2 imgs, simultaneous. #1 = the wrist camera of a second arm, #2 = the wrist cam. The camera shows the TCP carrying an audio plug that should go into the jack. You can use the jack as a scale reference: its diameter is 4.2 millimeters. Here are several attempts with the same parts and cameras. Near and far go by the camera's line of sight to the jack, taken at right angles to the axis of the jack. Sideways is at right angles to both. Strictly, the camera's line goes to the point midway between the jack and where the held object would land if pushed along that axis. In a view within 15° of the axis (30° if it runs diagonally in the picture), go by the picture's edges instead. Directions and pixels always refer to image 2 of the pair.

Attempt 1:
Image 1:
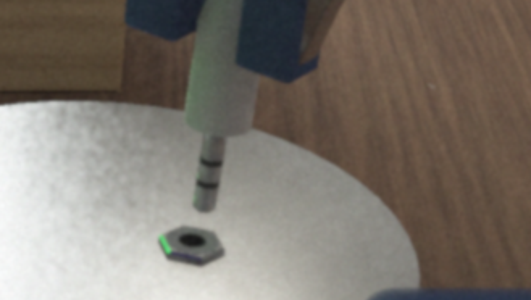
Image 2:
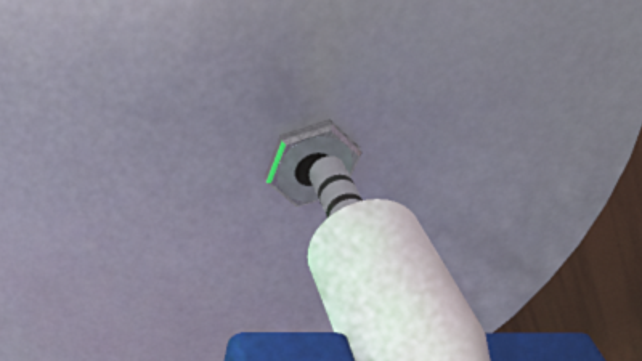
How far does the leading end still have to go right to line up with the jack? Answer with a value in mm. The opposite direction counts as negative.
-1.0
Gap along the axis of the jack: 4.2 mm

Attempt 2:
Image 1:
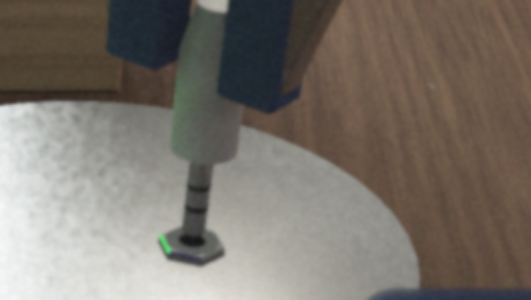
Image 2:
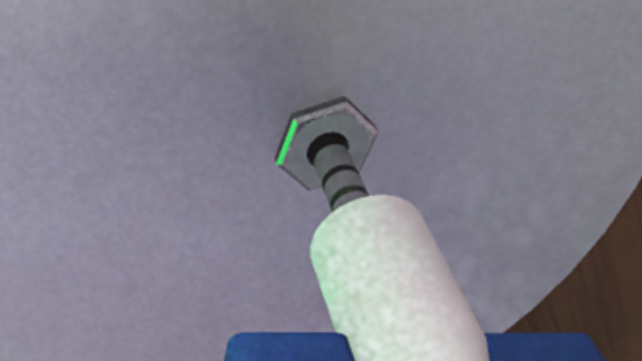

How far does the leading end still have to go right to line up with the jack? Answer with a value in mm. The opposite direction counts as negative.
0.0
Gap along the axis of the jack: 1.3 mm

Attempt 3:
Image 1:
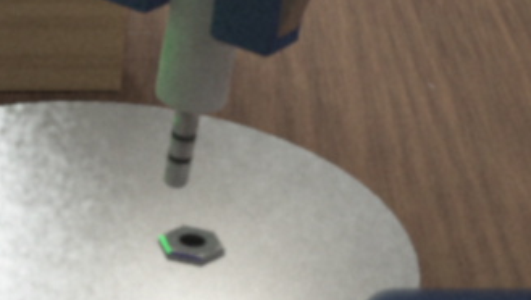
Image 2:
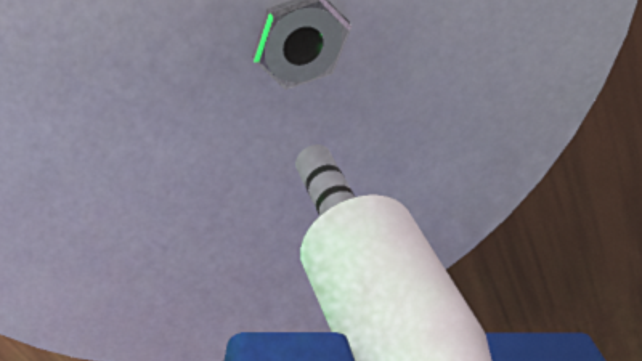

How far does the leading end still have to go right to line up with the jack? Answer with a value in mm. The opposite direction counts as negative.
3.4
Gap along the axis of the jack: 11.8 mm

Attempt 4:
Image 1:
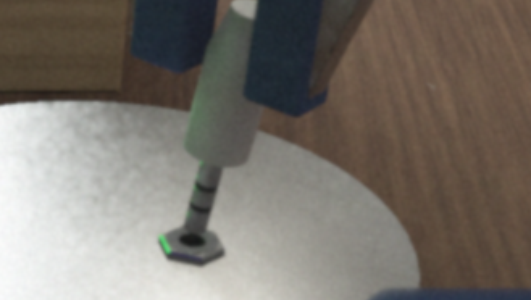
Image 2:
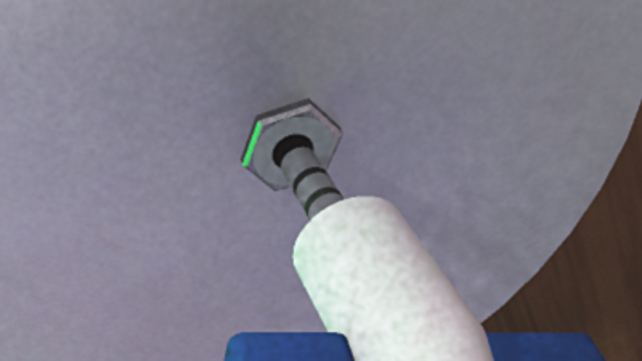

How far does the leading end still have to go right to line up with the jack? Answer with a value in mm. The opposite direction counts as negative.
-0.1
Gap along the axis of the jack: 1.7 mm

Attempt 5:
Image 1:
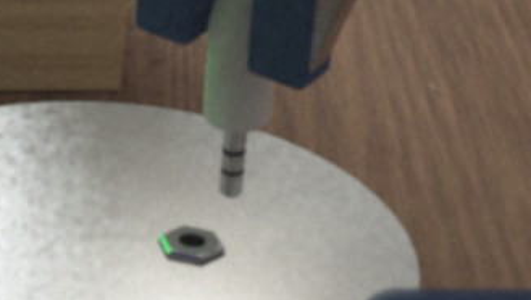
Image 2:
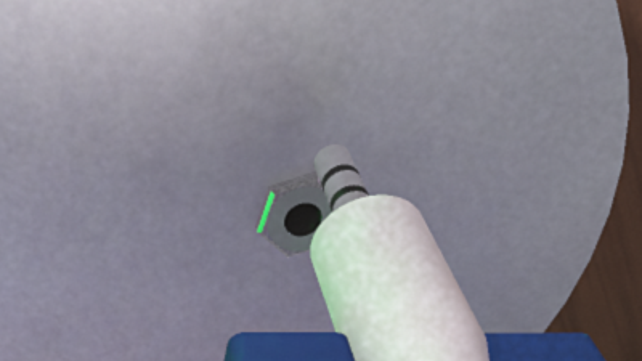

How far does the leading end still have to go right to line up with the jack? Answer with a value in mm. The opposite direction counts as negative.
-5.2
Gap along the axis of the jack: 4.4 mm
